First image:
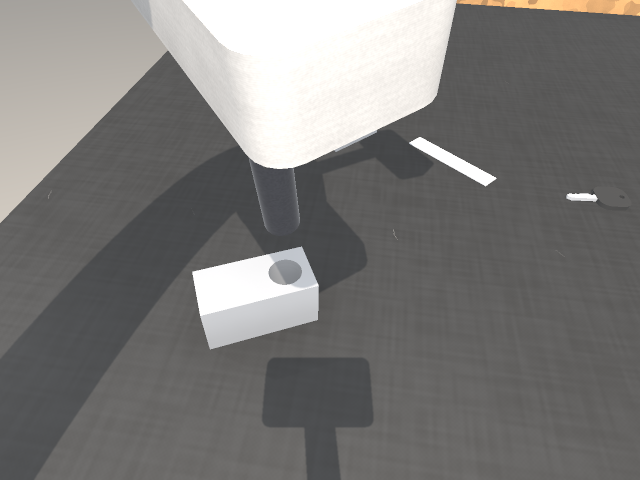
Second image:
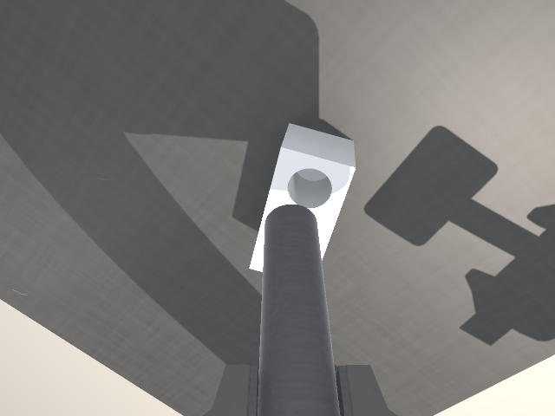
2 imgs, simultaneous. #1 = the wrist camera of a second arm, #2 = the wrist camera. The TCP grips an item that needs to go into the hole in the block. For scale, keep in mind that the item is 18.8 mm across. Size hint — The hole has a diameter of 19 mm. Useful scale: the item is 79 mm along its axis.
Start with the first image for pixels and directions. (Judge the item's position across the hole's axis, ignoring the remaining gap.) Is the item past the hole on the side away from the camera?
Yes

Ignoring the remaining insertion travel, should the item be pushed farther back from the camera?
No.

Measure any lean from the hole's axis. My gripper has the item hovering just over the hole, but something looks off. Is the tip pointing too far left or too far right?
Too far right.

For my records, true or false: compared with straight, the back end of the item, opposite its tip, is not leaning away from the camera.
True

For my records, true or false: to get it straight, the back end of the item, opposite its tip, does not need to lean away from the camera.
False

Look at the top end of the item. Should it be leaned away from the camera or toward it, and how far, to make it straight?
Away from the camera, 10 degrees
